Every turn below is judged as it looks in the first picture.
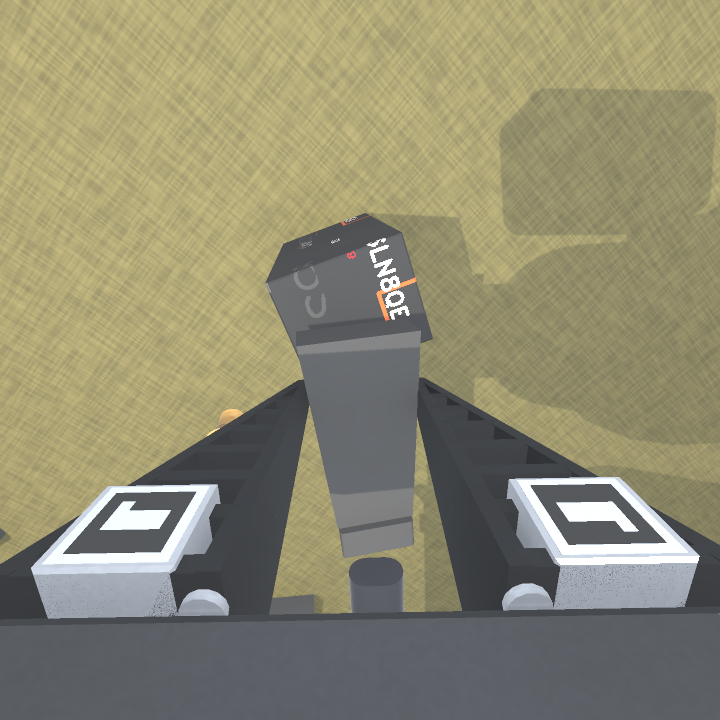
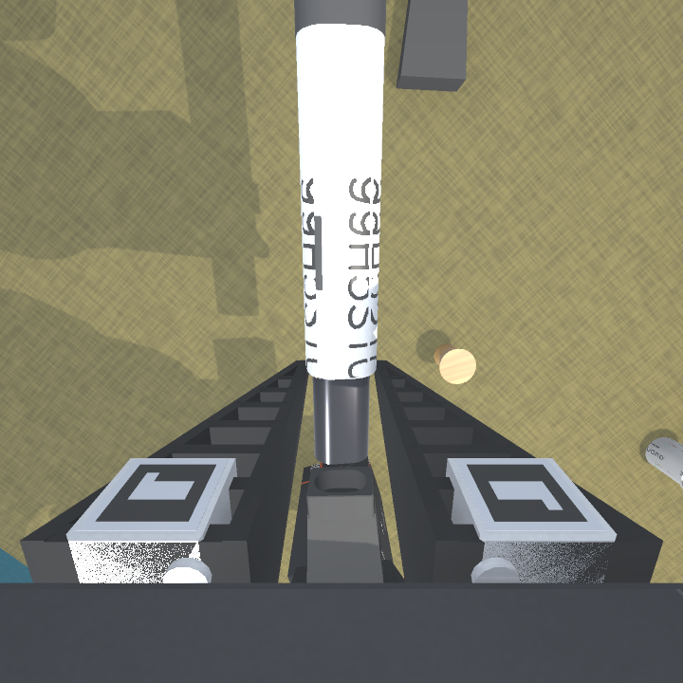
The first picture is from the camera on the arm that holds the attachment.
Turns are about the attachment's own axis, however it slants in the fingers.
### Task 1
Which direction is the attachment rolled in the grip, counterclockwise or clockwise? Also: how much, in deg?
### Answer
9° counterclockwise
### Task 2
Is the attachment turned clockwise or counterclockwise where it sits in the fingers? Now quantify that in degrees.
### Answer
9° counterclockwise
